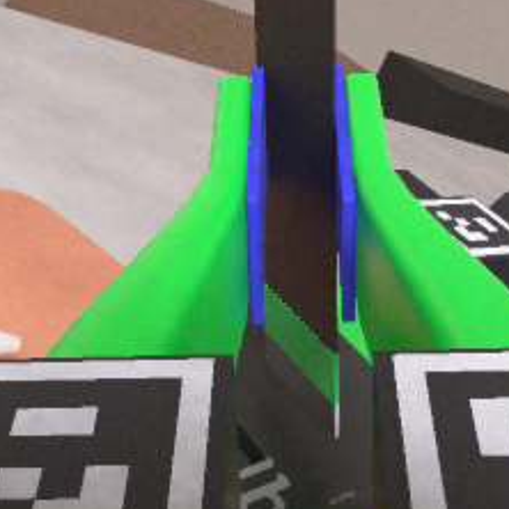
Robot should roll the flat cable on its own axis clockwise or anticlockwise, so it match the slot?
anticlockwise

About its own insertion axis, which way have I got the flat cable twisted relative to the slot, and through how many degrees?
Clockwise, through 2.5 degrees.

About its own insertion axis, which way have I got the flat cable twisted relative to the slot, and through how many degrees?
Clockwise, through 2.5 degrees.

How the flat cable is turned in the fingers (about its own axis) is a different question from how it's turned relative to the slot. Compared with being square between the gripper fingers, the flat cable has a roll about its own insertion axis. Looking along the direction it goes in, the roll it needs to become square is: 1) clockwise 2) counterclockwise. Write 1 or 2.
1

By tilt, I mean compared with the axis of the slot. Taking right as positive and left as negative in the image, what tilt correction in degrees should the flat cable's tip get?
-7.0°

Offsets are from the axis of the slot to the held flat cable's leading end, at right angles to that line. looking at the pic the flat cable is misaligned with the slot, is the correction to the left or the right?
to the left
